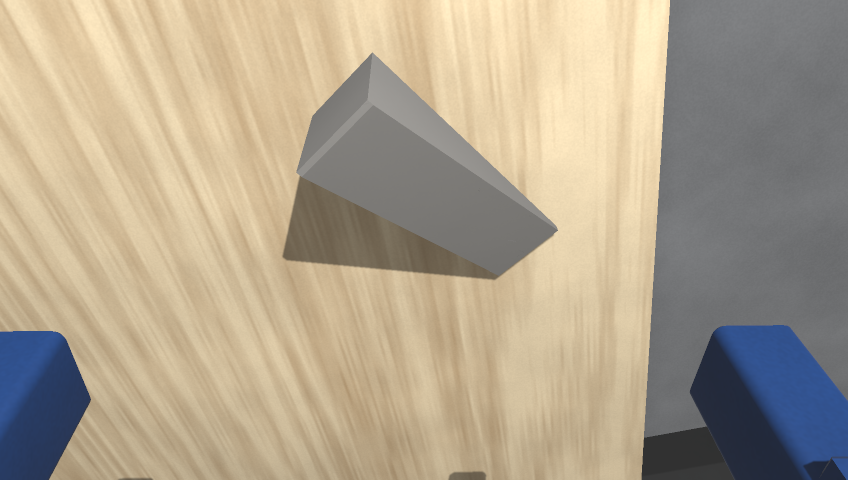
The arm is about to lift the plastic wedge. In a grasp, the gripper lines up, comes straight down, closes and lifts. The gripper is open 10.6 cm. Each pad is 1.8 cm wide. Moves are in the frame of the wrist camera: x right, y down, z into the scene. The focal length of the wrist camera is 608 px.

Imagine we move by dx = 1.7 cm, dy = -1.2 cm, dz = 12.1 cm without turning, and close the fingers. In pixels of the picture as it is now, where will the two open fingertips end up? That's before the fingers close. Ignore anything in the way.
(312, 264) and (598, 263)

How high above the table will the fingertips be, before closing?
0.8 cm

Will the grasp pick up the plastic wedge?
No.

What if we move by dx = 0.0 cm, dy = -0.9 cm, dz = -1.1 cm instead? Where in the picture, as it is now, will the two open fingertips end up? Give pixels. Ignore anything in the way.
(41, 323) and (733, 318)

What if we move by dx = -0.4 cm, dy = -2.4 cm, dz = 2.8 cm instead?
(138, 226) and (624, 226)

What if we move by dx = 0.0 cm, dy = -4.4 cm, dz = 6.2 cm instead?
(210, 156) and (597, 158)

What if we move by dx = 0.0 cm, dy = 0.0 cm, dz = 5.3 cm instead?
(198, 324) and (607, 321)

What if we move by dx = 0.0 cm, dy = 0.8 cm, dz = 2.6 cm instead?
(150, 378) and (644, 372)

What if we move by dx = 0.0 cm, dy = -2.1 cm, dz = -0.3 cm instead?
(71, 241) and (706, 240)

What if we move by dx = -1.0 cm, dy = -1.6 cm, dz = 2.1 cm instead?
(92, 263) and (607, 262)
